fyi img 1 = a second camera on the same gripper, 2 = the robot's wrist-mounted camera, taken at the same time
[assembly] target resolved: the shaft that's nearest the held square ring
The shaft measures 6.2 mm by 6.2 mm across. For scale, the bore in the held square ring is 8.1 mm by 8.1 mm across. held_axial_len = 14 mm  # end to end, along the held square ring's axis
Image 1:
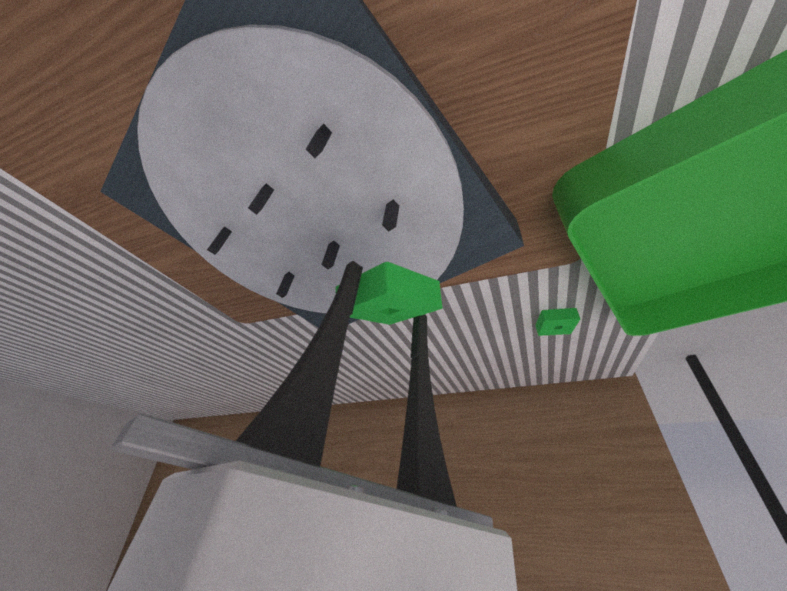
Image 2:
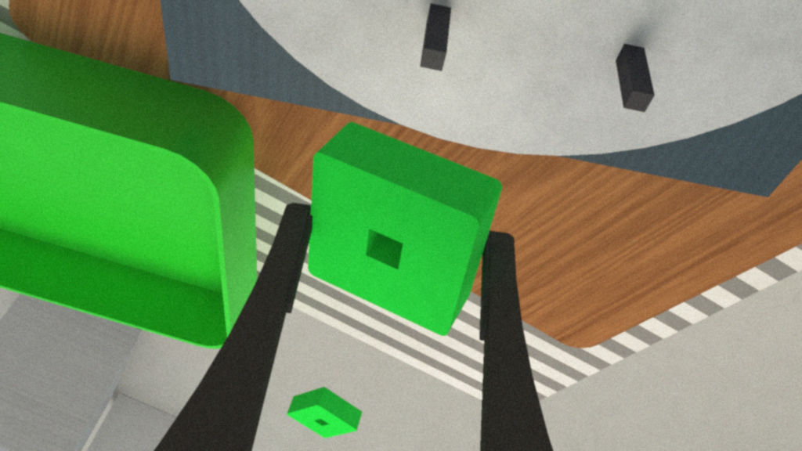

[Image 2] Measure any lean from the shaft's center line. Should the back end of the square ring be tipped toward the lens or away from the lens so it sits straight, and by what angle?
Away from the lens, 8.6°
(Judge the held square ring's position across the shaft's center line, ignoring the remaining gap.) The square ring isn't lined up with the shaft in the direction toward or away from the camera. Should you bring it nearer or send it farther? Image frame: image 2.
Nearer
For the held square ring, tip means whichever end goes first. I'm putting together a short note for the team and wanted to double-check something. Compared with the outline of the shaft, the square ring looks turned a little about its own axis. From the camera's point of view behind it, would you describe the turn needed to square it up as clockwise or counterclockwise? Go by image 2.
Clockwise
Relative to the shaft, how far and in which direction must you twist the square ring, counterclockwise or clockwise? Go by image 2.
Twist it 4.0° clockwise.
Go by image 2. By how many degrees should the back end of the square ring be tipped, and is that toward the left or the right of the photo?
20.5°, toward the right.
